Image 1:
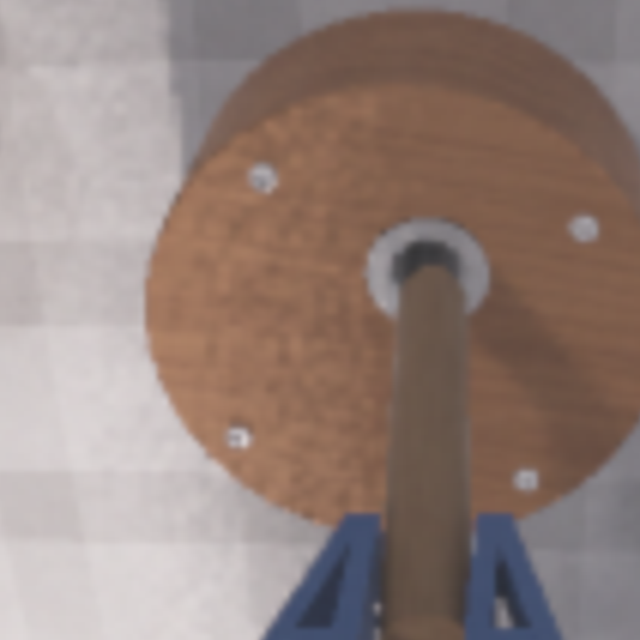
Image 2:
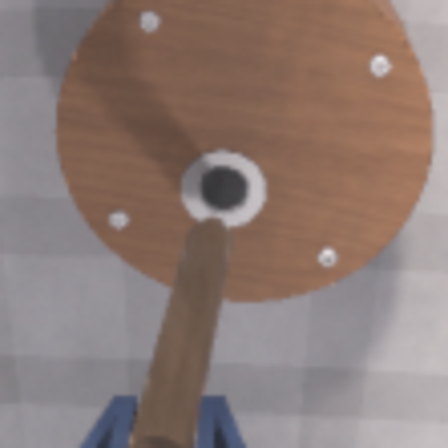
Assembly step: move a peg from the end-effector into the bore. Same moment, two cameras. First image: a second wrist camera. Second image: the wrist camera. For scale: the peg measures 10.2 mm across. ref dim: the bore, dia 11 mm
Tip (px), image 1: [433, 281]
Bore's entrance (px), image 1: [427, 274]
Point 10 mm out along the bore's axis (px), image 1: [423, 305]
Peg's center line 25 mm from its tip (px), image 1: [430, 369]
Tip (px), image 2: [213, 227]
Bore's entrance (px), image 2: [223, 190]
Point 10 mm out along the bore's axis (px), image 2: [220, 209]
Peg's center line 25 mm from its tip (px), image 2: [199, 283]
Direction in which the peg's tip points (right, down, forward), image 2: [0.07, -0.65, 0.76]
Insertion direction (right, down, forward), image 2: [0.02, -0.65, 0.76]
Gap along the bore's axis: 11 mm
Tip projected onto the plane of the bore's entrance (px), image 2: [215, 207]
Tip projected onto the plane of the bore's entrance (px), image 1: [437, 249]

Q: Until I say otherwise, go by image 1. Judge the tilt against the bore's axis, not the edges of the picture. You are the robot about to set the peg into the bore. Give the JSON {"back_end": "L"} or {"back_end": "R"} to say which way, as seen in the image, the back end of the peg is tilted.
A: {"back_end": "R"}

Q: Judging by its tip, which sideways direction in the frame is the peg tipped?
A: Left

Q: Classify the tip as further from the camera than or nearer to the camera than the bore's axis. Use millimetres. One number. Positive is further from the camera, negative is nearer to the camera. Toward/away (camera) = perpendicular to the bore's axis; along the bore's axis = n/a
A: -5

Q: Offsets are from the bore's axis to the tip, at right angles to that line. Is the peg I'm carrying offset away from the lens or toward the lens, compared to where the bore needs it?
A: It's offset toward the lens.
